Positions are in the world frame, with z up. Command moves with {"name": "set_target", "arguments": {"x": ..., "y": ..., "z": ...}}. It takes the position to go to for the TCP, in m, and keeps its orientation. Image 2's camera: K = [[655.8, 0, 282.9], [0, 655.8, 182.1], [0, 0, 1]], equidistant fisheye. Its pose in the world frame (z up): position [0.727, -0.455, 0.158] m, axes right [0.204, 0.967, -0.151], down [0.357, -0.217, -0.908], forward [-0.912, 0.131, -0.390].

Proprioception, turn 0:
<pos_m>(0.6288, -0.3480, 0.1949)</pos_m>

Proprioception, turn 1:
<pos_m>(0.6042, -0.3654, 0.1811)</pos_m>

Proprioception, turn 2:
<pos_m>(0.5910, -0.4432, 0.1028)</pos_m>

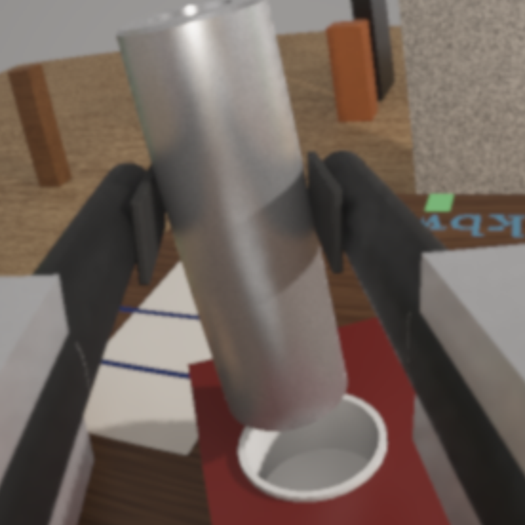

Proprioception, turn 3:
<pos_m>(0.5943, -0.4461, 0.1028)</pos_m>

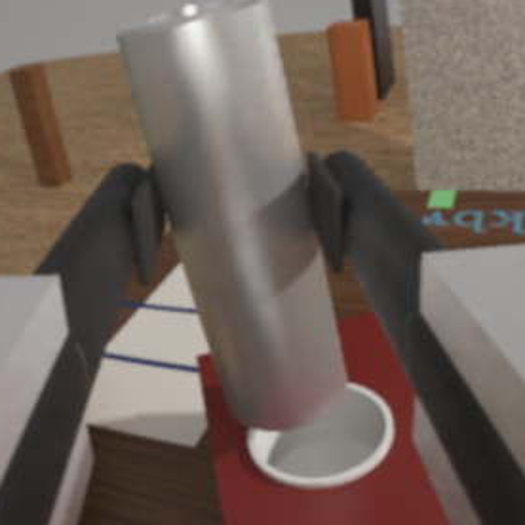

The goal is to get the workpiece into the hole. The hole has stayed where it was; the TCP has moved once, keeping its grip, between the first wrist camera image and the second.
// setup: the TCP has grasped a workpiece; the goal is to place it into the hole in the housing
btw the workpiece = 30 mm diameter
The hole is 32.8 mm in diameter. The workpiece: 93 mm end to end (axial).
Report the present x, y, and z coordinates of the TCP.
(0.5943, -0.4461, 0.1028)
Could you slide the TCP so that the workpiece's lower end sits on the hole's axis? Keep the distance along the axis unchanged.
{"name": "set_target", "arguments": {"x": 0.6018, "y": -0.4407, "z": 0.1028}}
